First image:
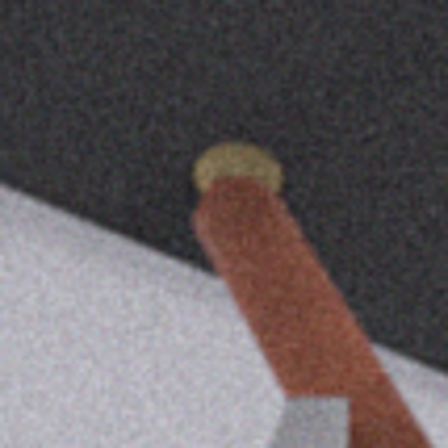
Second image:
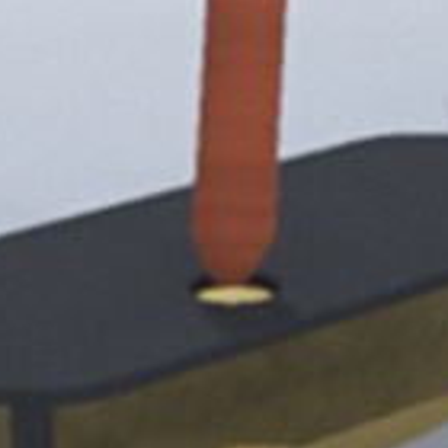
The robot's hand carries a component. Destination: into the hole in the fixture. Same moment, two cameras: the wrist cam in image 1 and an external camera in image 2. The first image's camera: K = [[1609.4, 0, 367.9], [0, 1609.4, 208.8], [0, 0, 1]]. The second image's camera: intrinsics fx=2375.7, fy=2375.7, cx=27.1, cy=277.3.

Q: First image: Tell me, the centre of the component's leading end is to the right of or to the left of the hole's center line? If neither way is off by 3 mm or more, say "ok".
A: ok
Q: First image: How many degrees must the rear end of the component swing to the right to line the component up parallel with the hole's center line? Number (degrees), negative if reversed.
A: -21
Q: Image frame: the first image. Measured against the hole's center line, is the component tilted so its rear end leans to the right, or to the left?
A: right
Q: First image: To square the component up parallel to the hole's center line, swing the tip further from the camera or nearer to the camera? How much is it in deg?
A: 6° nearer
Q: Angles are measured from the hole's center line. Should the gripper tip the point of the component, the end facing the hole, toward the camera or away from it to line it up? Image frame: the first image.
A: Toward the camera
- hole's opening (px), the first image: (237, 183)
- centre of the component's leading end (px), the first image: (221, 187)
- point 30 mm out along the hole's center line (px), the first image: (219, 347)
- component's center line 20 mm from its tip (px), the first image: (274, 278)
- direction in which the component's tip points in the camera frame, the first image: [-0.37, -0.52, 0.77]
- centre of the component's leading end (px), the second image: (229, 284)
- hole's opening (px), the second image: (234, 286)
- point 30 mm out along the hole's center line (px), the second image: (230, 56)
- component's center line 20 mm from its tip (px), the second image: (238, 127)
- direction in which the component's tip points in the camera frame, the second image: [-0.06, 1.00, -0.05]
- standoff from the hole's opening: 1 mm
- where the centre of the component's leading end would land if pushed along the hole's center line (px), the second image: (229, 290)
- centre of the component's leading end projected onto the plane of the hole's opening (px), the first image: (222, 183)
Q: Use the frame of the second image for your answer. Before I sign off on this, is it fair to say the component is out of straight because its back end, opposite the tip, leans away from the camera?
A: Yes
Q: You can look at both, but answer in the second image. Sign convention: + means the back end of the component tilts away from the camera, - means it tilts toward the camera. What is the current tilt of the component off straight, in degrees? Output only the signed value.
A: +21
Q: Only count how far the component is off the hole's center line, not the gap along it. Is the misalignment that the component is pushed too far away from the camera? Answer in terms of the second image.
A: No
